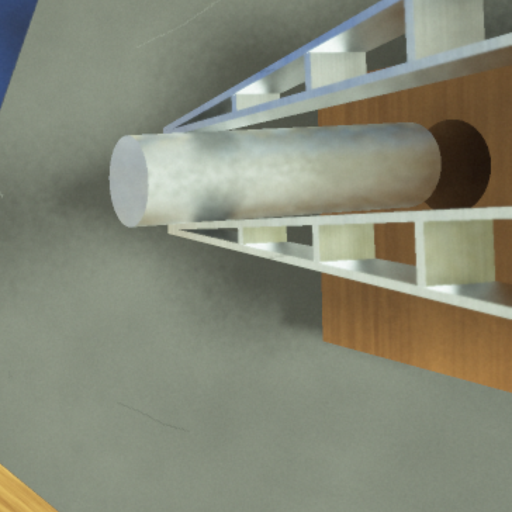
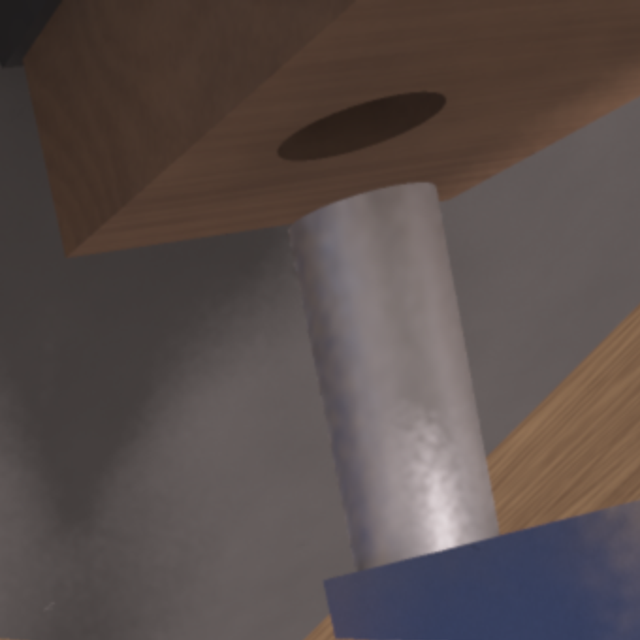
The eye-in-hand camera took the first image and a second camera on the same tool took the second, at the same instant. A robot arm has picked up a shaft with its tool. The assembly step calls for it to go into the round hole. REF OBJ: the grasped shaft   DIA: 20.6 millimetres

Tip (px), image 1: x=406, y=164
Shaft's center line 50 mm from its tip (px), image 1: x=219, y=176
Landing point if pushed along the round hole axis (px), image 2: x=346, y=133
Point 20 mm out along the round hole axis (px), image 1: x=378, y=171
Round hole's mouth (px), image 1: x=449, y=167
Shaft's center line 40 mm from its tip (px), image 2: x=414, y=490
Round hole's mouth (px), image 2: x=360, y=128
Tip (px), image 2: x=361, y=210
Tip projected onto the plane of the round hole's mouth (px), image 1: x=443, y=162
